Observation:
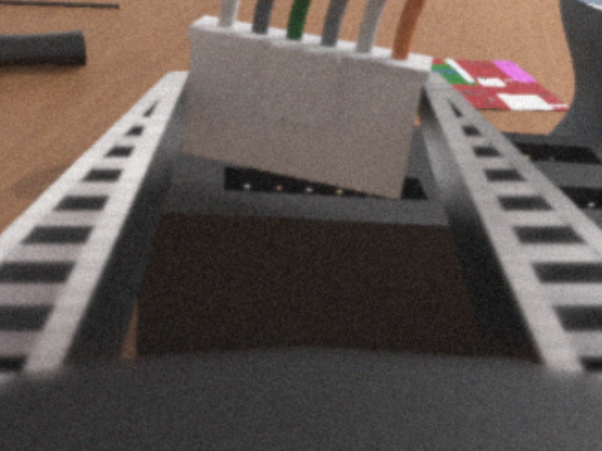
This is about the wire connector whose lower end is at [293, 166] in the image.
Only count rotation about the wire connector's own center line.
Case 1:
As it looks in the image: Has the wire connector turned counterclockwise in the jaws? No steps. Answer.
no
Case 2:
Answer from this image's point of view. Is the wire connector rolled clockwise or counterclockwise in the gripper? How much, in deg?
clockwise, 12 degrees
